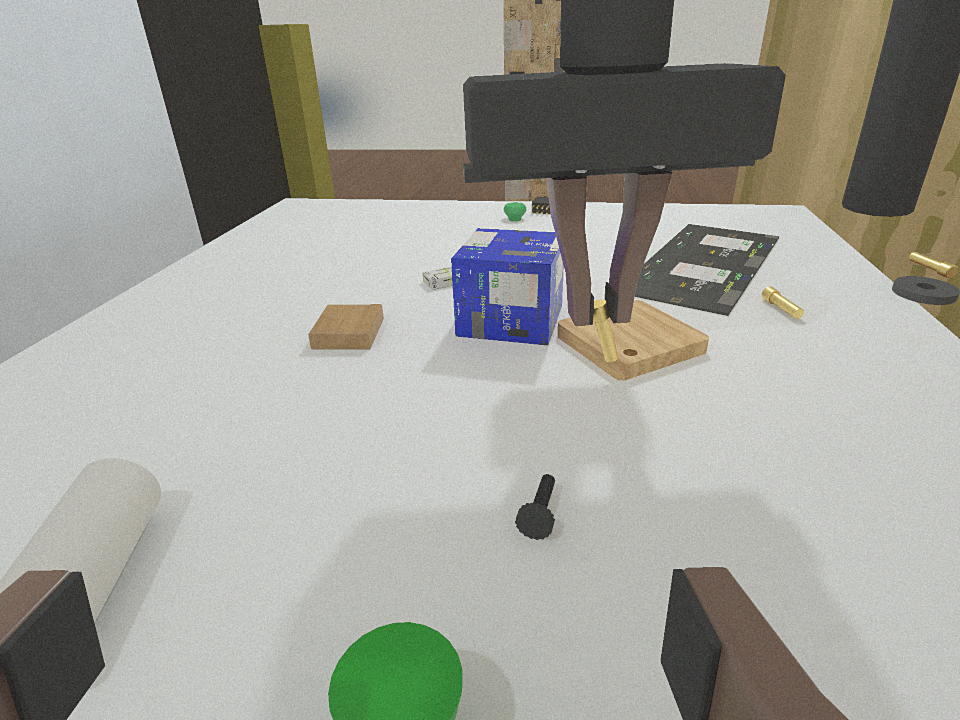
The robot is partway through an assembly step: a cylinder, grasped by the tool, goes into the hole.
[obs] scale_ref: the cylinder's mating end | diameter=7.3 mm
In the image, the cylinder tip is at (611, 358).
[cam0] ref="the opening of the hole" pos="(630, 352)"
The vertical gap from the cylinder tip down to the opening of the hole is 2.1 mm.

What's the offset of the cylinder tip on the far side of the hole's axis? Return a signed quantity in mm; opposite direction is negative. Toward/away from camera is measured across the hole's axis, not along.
-12.8

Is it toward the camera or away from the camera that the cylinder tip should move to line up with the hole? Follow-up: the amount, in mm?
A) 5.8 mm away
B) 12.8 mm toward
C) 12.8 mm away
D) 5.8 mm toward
C

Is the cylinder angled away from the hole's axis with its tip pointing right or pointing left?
right

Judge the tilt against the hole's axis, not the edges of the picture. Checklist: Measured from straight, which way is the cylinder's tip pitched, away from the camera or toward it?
The tip is pitched 6° away from the camera.

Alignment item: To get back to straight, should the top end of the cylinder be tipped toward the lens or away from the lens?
The top end should be tipped 6° away from the lens.

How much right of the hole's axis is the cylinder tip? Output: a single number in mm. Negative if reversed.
-9.6

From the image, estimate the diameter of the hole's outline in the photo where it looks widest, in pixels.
15 px

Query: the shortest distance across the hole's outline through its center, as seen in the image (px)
7 px

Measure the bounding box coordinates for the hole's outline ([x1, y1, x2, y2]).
[623, 349, 637, 356]

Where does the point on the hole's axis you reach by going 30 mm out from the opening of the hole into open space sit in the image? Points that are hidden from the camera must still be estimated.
(635, 303)

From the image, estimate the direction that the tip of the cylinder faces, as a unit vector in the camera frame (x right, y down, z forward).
[0.33, 0.80, 0.50]

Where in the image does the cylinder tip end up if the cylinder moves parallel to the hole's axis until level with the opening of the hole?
(611, 362)

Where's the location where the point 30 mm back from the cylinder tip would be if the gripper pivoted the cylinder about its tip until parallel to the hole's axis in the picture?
(616, 308)

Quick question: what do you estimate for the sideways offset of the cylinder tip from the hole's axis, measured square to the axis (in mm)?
16.0 mm
